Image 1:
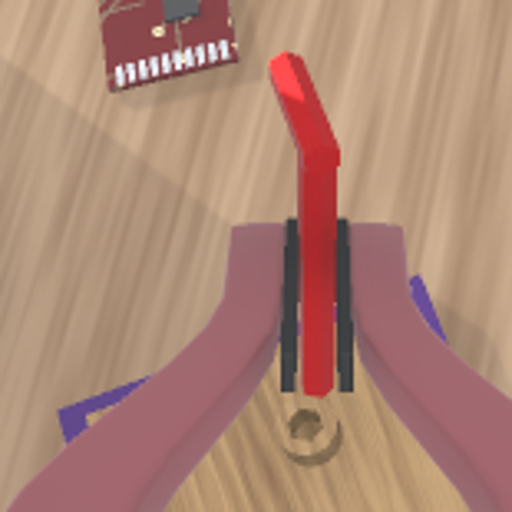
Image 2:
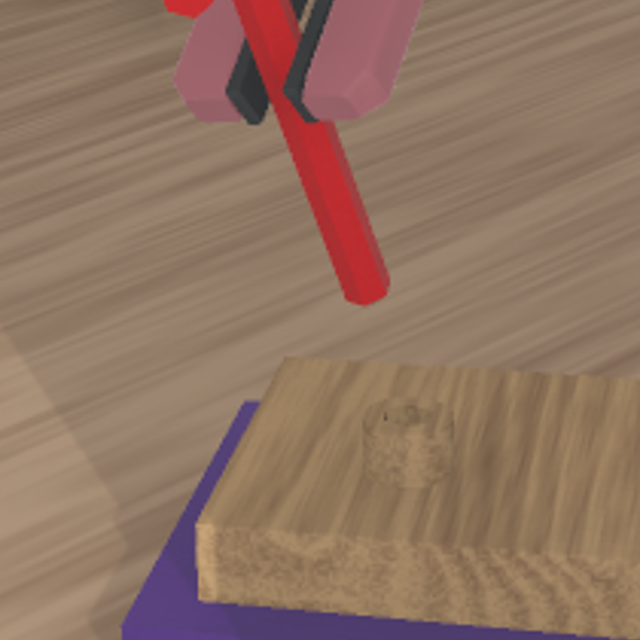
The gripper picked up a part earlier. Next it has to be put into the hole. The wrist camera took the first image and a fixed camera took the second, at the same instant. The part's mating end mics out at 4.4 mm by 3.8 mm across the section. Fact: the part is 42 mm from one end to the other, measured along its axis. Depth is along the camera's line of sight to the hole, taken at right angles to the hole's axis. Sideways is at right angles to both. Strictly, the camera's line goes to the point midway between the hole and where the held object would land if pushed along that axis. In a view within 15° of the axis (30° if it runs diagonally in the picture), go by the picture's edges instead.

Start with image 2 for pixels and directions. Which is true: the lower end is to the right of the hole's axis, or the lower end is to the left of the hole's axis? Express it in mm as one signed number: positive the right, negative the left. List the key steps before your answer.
Lower end at [369, 293], hole at [408, 415]
Gap along the axis ≈ 11.8 mm
Pushed straight in, it lands at [369, 413]
Its miss has a component of 39.1 px to the left
Scale that way ≈ 10.96 px/mm
Offset = 39.1 / 10.96 = 3.6 mm
Final answer: -3.6

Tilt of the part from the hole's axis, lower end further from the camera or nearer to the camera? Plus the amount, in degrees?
Further, 14 degrees

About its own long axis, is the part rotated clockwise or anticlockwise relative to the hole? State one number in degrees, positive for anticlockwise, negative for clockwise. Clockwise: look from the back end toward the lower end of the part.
-2
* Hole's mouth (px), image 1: [305, 424]
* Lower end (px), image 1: [317, 386]
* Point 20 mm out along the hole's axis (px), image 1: [278, 374]
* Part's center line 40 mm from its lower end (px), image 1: [317, 144]
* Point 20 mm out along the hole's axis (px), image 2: [410, 207]
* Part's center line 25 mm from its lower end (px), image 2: [282, 57]
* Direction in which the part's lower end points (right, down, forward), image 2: [0.35, 0.71, 0.61]
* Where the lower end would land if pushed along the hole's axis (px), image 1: [330, 415]

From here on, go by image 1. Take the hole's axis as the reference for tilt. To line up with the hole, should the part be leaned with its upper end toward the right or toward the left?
Its upper end should be leaned toward the left.

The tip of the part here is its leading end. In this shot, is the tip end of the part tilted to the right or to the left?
It's tilted to the left.
